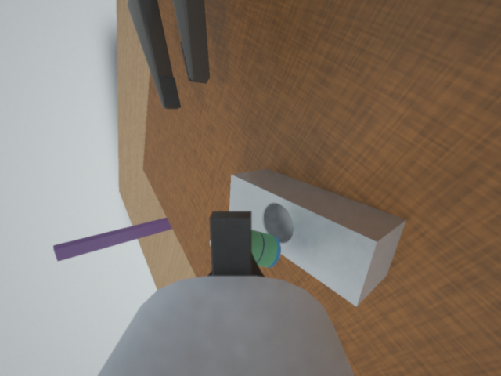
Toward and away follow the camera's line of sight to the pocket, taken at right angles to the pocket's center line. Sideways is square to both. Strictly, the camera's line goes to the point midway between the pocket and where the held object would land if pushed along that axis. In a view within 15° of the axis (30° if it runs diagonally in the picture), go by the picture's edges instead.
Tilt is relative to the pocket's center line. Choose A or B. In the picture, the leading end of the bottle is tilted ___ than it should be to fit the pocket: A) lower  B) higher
A

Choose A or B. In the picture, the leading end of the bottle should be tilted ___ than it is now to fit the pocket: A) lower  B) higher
B

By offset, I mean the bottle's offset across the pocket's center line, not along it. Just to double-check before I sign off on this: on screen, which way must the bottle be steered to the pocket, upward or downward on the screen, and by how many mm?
Upward, 16 mm

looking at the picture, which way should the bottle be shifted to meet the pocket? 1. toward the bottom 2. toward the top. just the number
2

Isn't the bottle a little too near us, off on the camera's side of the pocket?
Yes
